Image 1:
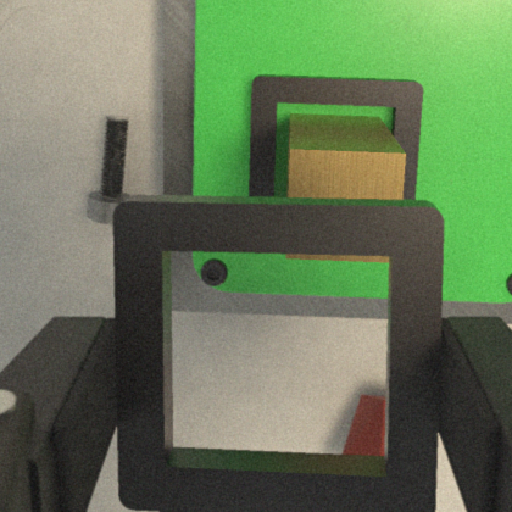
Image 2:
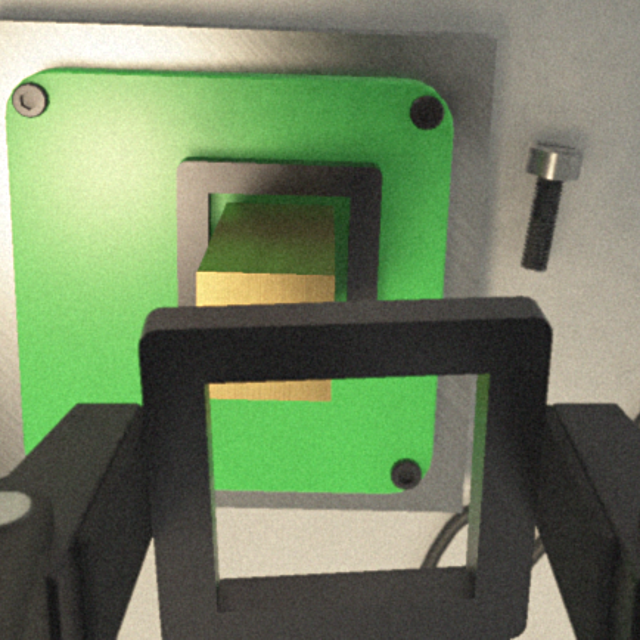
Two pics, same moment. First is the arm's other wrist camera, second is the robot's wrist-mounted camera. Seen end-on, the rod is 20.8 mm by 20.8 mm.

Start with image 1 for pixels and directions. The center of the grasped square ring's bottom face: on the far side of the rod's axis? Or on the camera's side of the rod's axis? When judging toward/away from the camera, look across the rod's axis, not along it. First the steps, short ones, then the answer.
Image 1: leading end at (278, 349), rod at (344, 206)
Image 2: leading end at (344, 467), rod at (265, 337)
Let g be the gap along the axis, d the offset away from image 1's camera, and s the offset to the right in image 1
s ≈ -12.0 mm
In image 1 it looks 15.2 mm out along the axis: 0.29 g + 0.95 d + 0.14 s = 15.2
In image 2 it looks 11.8 mm out along the axis: 0.4 g - 0.88 d + 0.26 s = 11.8
Solving: g = 45.7 mm, d = 3.8 mm
=> far side
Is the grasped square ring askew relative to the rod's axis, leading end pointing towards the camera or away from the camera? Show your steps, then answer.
Leading end at (278, 349)
10 mm back along its center line: (271, 382)
If it were straight, that would be at (277, 390)
The difference has a component of 8.1 px towards the camera
At about 8.19 px/mm, that's 8.1 / 8.19 = 1.0 mm
Its tail end leans asin(1.0 / 10) = 6° that way, so its leading end points away from the camera
=> away
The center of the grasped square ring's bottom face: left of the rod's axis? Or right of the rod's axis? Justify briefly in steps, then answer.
Leading end at (278, 349), rod at (344, 206)
Gap along the axis ≈ 46.3 mm
Pushed straight on, it lands at (281, 233)
Its miss has a component of 65.4 px left
Scale that way ≈ 5.44 px/mm
Offset = 65.4 / 5.44 = 12.0 mm
=> left
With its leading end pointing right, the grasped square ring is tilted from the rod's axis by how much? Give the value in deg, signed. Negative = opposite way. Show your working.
Leading end at (278, 349)
10 mm back along its center line: (271, 382)
If it were straight, that would be at (277, 390)
The difference has a component of 4.6 px left
At about 8.9 px/mm, that's 4.6 / 8.9 = 0.5 mm
Its tail end leans asin(0.5 / 10) = 3° that way, so its leading end points right
=> +3
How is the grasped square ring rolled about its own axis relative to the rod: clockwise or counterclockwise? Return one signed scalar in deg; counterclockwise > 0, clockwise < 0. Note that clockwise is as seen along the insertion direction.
+2
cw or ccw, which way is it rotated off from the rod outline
ccw
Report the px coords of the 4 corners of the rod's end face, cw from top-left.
(290, 149), (405, 153), (398, 263), (285, 258)
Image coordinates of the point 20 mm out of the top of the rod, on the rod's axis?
(353, 242)
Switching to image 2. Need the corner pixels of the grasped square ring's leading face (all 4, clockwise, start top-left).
(142, 306), (540, 293), (514, 604), (167, 624)
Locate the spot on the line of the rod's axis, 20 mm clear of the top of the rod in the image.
(254, 397)
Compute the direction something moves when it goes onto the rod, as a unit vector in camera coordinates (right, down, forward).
[-0.02, -0.25, 0.97]
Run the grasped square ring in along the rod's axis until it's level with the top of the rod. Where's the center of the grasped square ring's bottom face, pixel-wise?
(339, 305)
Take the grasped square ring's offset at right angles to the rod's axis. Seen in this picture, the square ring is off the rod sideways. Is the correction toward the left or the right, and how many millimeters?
Toward the left, 11.0 mm
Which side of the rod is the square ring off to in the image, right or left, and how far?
Right, 11.0 mm
